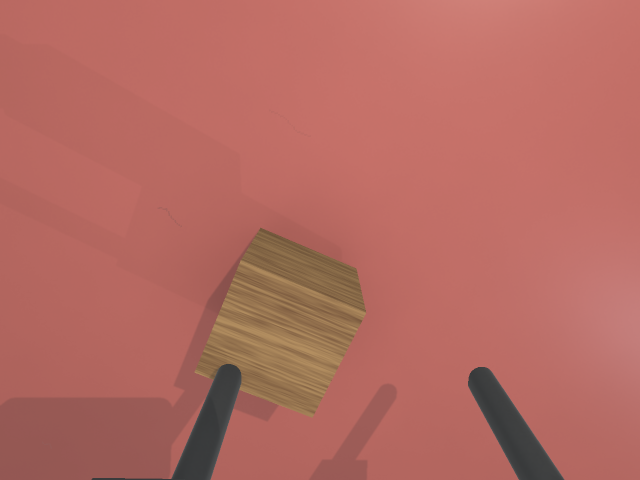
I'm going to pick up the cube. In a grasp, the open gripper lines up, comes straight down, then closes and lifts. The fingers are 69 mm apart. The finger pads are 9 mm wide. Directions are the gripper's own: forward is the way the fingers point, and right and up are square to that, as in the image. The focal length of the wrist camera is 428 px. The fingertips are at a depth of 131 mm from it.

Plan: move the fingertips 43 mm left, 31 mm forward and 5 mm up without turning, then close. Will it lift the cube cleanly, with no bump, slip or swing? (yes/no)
no

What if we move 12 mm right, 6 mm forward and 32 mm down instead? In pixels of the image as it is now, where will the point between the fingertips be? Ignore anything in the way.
(384, 450)

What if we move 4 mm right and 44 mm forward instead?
(355, 315)

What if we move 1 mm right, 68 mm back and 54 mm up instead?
(414, 305)

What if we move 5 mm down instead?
(354, 391)
